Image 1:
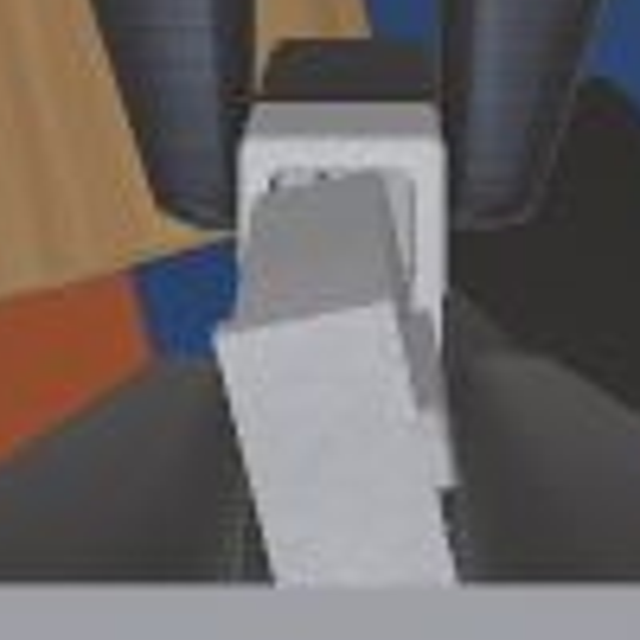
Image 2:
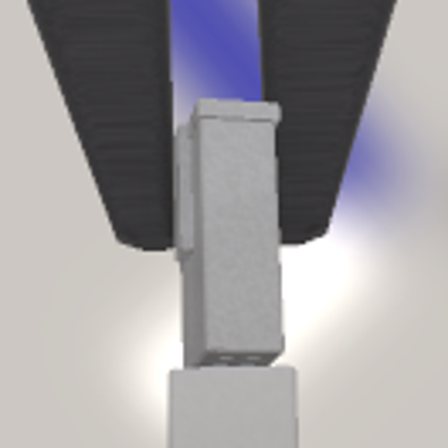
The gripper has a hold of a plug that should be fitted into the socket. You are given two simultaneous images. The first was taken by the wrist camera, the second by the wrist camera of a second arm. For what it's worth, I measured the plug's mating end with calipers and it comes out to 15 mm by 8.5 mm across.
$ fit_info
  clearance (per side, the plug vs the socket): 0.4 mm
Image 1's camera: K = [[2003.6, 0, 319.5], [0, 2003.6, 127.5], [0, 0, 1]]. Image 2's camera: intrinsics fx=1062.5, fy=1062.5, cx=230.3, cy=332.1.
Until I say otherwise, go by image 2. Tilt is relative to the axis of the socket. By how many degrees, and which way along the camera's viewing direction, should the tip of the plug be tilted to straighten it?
2° away from the camera
